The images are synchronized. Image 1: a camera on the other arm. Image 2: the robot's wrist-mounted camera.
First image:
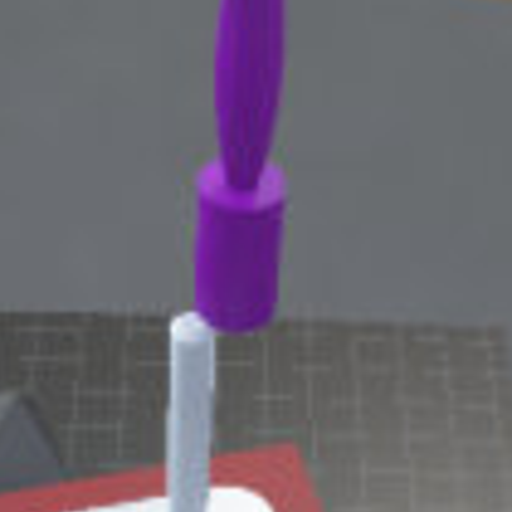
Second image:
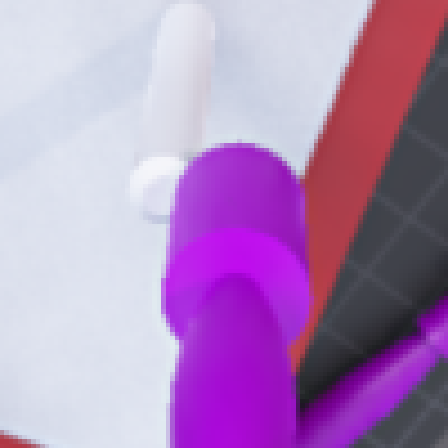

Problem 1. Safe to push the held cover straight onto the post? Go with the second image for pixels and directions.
No. Move the held cover 6.9 mm left. Then slide it straight on.
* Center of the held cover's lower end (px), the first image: (235, 306)
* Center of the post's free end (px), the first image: (193, 321)
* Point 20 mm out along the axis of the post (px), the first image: (197, 216)
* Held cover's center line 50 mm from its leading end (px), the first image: (252, 20)
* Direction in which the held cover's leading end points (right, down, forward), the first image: [-0.07, 0.62, 0.78]
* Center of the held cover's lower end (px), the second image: (238, 204)
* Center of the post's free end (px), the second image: (163, 195)
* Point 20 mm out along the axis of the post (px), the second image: (152, 273)
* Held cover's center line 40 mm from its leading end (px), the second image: (232, 383)
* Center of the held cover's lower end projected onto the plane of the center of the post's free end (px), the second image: (238, 203)
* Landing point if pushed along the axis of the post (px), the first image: (234, 307)
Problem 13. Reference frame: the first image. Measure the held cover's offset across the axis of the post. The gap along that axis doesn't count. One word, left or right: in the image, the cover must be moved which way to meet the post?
left
